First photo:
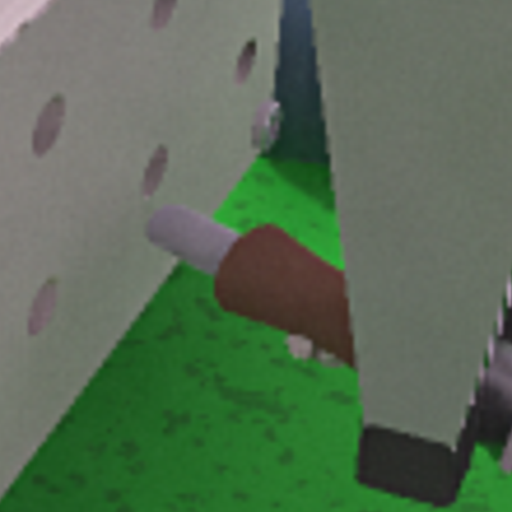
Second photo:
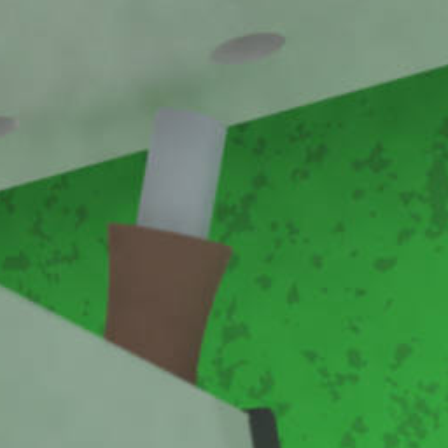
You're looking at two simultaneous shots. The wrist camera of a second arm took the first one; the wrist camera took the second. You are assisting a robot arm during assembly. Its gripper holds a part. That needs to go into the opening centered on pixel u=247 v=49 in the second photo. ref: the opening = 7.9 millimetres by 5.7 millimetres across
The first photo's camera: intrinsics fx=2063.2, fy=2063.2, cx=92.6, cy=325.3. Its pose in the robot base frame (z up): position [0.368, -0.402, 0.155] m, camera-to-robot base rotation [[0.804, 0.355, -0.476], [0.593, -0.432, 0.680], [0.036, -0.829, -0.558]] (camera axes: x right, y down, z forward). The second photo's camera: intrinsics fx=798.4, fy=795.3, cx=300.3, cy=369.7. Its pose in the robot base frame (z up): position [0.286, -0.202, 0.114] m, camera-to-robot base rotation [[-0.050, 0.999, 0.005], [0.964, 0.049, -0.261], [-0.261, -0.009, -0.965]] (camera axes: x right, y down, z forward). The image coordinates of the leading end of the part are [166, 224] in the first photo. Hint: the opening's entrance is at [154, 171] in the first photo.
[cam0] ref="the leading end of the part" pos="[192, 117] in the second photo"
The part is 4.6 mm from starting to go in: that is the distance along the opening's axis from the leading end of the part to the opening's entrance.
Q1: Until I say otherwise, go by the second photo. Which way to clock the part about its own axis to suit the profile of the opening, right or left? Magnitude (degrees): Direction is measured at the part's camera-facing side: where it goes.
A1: 24 degrees left
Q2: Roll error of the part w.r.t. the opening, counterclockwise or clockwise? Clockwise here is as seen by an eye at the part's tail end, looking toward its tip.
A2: clockwise
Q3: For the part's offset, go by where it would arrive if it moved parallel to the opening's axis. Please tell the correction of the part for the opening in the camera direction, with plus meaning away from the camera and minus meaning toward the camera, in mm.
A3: -3.8 mm
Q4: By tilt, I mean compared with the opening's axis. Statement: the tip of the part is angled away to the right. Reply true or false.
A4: true
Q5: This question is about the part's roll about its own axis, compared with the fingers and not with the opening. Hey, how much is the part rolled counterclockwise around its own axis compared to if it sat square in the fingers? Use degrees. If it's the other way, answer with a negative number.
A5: -26
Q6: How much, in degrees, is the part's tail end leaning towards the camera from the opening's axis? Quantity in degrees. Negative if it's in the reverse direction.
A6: -6
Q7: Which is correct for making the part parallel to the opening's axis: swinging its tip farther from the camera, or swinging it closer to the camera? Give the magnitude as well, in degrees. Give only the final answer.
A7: 6 degrees farther
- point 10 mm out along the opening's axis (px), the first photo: [237, 191]
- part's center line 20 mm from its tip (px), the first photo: [305, 296]
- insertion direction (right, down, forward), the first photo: [-0.92, -0.25, 0.31]
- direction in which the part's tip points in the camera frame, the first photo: [-0.72, -0.41, 0.56]
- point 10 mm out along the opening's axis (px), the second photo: [264, 144]
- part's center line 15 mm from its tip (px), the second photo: [167, 258]
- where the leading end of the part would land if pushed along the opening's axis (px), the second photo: [184, 76]
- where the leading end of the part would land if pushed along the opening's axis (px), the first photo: [128, 215]
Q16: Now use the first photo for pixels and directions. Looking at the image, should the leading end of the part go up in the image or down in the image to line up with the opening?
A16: up
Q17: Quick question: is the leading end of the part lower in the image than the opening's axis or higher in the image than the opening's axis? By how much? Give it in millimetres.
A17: 5.5 mm lower
